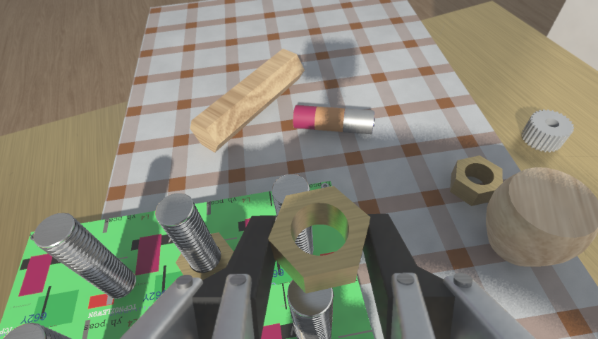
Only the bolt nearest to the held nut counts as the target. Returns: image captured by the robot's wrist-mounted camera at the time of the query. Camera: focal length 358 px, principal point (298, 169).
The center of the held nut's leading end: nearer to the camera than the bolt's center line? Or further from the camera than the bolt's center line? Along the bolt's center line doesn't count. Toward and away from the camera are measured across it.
further
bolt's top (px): (309, 292)
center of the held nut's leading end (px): (320, 248)
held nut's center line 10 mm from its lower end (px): (319, 236)
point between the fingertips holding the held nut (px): (319, 234)
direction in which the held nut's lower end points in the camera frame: [0.06, 0.59, 0.80]
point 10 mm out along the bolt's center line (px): (309, 284)
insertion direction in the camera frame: [0.06, 0.61, 0.79]
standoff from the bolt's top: 20.9 mm
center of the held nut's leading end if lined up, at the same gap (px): (308, 273)
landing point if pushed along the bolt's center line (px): (320, 269)
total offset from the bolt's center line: 11.3 mm
